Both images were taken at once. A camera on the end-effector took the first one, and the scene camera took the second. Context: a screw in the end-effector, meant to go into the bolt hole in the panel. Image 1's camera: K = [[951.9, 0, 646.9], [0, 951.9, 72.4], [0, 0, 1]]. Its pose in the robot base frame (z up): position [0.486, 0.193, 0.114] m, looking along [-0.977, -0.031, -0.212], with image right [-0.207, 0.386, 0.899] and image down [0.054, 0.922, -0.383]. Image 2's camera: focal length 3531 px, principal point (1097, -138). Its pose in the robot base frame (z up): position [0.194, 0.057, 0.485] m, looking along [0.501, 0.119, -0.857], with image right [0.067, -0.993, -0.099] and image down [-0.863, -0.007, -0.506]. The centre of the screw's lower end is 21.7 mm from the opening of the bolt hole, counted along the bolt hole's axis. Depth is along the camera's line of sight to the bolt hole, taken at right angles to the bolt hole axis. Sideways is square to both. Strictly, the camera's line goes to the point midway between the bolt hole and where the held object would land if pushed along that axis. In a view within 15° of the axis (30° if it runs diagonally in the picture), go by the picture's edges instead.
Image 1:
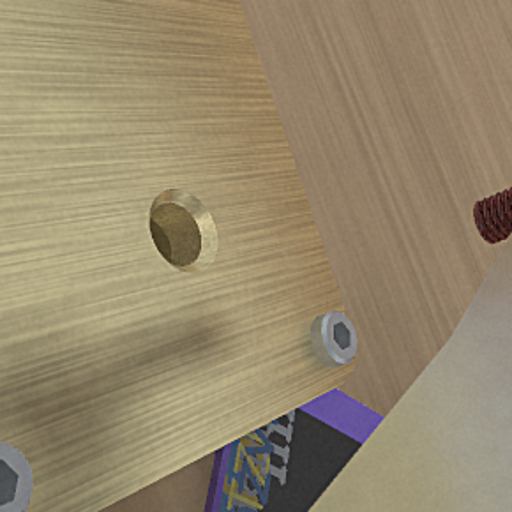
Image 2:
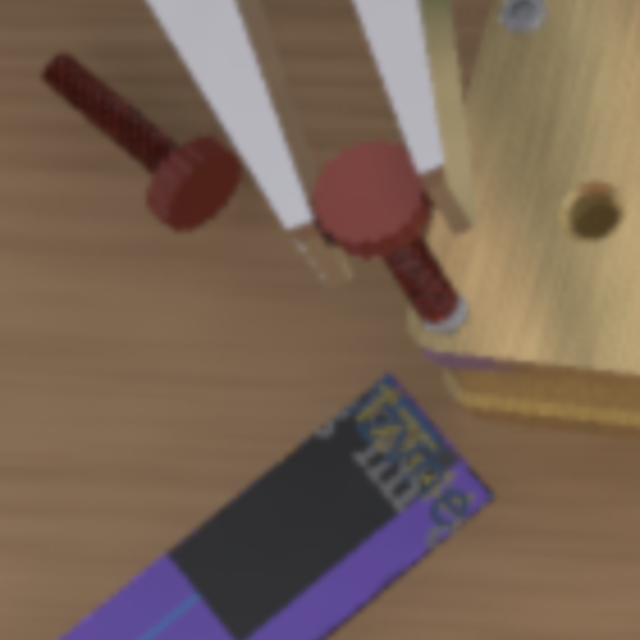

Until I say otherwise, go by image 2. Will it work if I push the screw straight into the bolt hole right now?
No. Move the screw 24.1 mm right and 11.9 mm away from the camera. Then guide it straight in.
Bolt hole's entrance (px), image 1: (184, 230)
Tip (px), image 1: (484, 223)
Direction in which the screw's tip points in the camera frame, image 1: [-0.89, 0.39, 0.22]
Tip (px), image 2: (437, 304)
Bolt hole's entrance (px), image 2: (591, 211)
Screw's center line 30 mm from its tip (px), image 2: (377, 206)
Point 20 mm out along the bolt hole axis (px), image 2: (558, 150)
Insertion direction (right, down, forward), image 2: [0.10, 0.51, 0.86]
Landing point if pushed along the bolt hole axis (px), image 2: (478, 366)
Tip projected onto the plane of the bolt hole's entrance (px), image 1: (342, 280)
